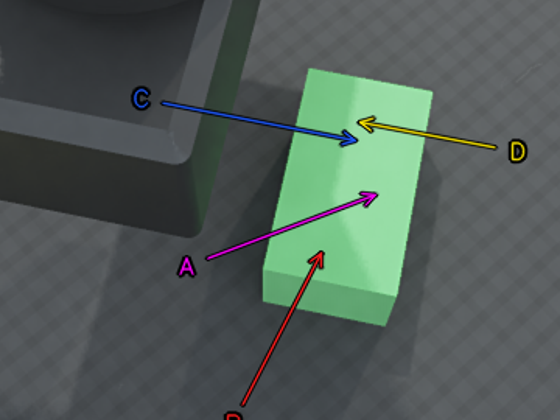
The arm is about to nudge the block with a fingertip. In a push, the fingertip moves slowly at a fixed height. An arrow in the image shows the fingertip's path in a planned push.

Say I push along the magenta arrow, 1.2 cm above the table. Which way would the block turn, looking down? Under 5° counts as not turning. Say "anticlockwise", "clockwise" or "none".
anticlockwise
